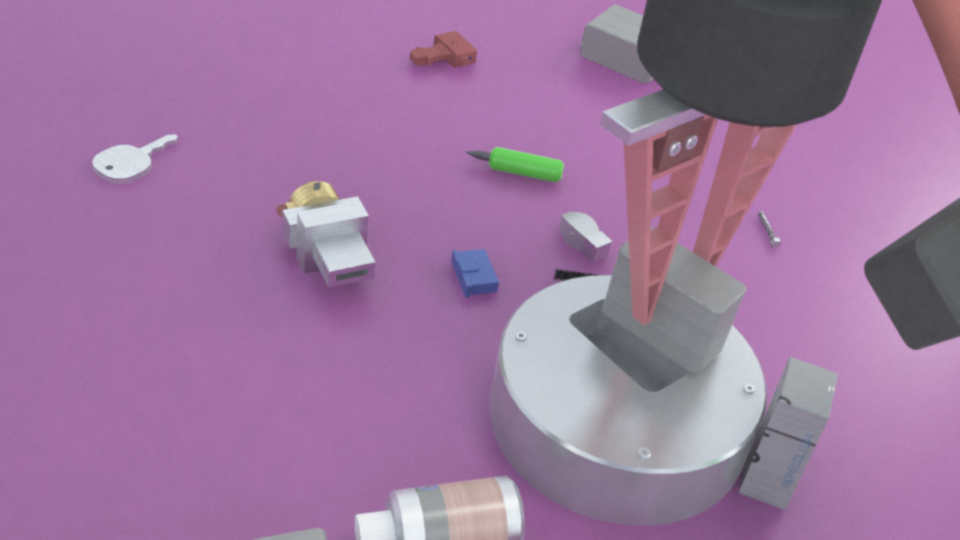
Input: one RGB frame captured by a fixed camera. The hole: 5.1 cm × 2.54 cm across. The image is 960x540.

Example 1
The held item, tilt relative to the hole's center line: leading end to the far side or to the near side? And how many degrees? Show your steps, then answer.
Leading end at x=661, y=330
30 mm back along its center line: x=679, y=277
If it were straight, that would be at x=678, y=275
The difference has a component of 0.7 px to the near side
At about 1.6 px/mm, that's 0.7 / 1.6 = 0.4 mm
Its rear end leans asin(0.4 / 30) = 1° that way, so its leading end points to the far side
=> far side, 1 deg
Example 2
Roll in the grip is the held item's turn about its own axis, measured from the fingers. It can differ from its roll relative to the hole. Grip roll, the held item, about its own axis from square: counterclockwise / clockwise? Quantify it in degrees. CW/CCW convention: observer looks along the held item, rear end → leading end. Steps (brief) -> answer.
Across its leading end, its midline runs from x=615, y=299 to x=708, y=361
Square in the fingers, that would run from x=622, y=295 to x=702, y=366
So it's rolled about 10° counterclockwise
=> counterclockwise, 10 deg
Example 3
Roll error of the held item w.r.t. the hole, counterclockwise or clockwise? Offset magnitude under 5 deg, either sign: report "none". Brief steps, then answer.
Across its leading end, its midline runs from x=615, y=299 to x=708, y=361
Matched to the hole, that would run from x=622, y=295 to x=702, y=366
So it's rolled about 10° counterclockwise
=> counterclockwise
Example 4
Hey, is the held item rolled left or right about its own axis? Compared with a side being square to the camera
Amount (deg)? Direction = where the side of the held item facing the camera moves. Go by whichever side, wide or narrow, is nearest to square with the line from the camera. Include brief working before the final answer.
Across its leading end, its midline runs from x=615, y=299 to x=708, y=361
Square to the camera, that would run from x=606, y=311 to x=716, y=349
So it's rolled about 21° left
=> left, 21 deg
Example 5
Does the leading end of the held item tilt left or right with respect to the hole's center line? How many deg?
left, 1 deg
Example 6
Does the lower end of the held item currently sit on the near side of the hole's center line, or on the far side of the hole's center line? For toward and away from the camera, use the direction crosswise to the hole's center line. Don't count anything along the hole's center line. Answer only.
far side
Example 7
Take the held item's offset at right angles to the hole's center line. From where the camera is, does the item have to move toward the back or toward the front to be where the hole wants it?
front
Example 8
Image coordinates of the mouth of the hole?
x=628, y=343
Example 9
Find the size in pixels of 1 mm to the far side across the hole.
1.7
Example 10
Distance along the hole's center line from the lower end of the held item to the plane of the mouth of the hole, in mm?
1.8 mm
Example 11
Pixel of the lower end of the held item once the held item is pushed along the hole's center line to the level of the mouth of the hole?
x=660, y=333
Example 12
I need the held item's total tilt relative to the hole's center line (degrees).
2 deg
